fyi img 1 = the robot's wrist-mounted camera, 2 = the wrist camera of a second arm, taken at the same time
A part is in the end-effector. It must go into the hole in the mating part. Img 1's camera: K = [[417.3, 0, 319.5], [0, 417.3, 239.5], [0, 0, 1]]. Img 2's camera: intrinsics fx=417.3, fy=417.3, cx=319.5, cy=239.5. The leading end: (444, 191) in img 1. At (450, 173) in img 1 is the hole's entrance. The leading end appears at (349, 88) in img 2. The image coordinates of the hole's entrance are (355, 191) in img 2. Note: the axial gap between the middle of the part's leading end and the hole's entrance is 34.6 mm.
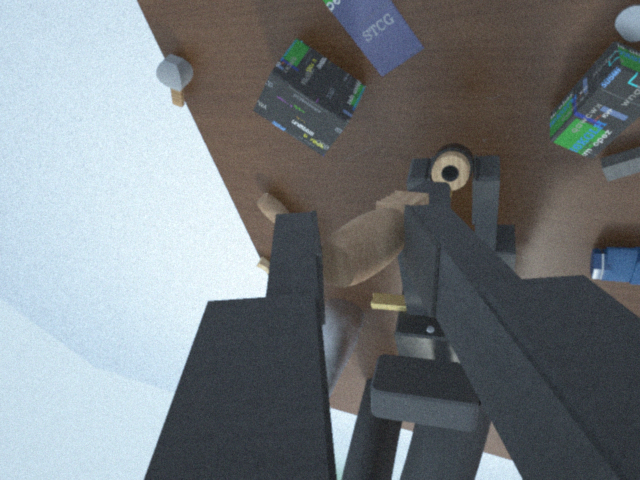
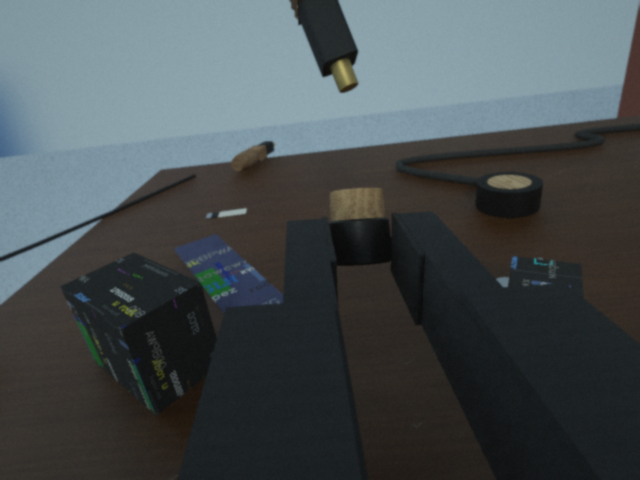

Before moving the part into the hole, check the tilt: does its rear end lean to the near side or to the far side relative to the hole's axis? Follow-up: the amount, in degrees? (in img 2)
Near side, 1.9°
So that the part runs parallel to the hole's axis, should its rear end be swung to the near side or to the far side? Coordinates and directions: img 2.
Far side
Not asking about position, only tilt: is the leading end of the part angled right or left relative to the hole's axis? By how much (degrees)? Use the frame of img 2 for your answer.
Right, 18.0°
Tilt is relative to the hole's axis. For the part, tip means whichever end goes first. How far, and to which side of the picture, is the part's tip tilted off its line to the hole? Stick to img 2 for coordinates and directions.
18.0° to the right
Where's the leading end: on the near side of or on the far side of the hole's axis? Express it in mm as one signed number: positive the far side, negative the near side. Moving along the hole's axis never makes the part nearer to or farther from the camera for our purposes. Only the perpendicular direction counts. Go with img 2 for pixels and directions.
2
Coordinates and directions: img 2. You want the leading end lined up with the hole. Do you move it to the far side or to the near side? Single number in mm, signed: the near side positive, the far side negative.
2
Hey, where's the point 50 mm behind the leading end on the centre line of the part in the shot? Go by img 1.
(384, 232)
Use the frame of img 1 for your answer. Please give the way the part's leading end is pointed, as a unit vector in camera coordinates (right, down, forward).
[0.62, -0.36, 0.70]
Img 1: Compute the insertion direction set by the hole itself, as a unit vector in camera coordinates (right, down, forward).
[0.34, -0.40, 0.85]
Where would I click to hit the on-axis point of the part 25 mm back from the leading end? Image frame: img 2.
(321, 18)
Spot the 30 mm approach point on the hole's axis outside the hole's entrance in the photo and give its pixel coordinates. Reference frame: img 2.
(349, 100)
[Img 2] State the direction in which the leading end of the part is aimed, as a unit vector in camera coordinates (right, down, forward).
[0.37, 0.93, 0.02]
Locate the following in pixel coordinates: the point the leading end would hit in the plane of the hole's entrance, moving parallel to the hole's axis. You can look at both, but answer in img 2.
(356, 191)
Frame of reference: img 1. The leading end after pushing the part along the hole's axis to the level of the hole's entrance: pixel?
(450, 170)
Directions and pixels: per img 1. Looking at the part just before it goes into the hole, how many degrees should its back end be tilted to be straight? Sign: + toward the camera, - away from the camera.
+4.6°
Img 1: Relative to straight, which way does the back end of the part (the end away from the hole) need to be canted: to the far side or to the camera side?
Camera side
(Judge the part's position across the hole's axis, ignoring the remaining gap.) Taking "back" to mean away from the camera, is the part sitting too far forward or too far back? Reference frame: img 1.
too far forward
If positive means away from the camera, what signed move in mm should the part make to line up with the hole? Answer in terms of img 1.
+2 mm
